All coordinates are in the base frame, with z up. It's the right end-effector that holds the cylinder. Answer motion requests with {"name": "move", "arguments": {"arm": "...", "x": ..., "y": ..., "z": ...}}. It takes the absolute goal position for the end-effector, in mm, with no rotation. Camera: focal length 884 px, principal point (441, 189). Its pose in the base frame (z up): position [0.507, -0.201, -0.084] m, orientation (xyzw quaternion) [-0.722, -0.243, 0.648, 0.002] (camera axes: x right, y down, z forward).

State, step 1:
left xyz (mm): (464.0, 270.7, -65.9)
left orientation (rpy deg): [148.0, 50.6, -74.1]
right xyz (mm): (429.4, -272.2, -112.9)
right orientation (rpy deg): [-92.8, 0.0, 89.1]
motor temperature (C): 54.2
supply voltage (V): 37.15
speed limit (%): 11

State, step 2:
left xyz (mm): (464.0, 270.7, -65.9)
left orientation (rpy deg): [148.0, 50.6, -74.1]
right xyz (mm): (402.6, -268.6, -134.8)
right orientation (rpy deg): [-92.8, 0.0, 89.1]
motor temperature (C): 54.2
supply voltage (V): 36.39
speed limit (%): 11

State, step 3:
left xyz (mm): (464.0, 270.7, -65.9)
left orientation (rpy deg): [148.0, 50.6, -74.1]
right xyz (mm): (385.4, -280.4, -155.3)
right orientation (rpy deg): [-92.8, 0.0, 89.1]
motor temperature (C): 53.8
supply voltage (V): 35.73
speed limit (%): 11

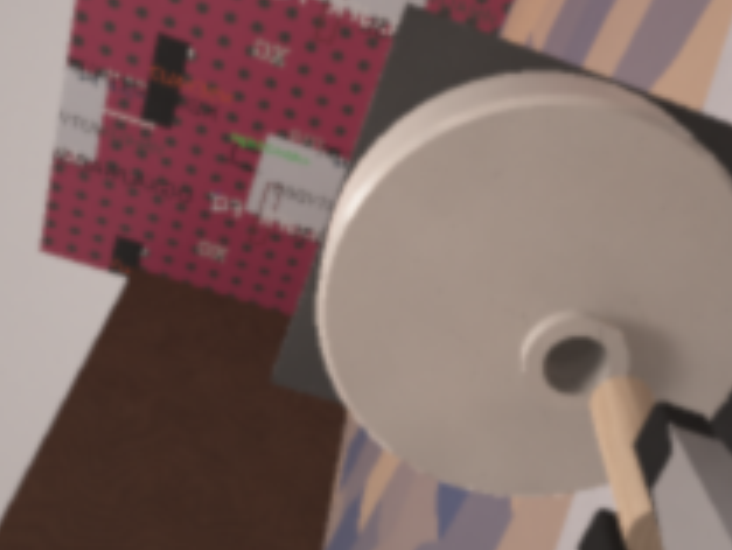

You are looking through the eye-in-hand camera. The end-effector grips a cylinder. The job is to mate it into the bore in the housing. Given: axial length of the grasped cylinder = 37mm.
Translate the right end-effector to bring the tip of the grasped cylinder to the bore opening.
{"name": "move", "arguments": {"arm": "right", "x": 375.9, "y": -280.3, "z": -147.3}}
